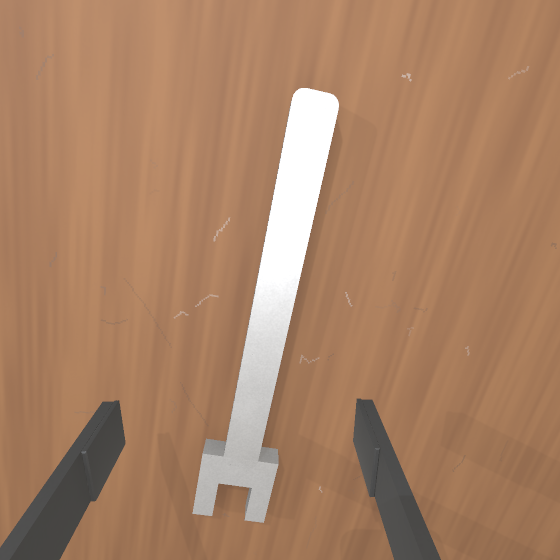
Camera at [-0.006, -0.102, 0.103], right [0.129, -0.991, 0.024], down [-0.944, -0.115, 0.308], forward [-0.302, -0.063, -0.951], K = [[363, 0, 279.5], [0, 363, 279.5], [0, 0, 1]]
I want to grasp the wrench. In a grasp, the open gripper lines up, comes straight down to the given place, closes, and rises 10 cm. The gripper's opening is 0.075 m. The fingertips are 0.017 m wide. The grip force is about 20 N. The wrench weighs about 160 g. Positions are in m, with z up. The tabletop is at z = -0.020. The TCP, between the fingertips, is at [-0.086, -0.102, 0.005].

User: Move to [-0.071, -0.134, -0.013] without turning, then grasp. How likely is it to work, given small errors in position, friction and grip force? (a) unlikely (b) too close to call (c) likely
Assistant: a

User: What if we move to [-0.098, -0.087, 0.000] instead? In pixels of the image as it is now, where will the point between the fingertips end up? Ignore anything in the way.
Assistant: [193, 435]

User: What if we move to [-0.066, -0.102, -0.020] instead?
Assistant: [250, 330]

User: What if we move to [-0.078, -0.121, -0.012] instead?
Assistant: [298, 376]

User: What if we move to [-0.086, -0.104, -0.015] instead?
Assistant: [248, 385]
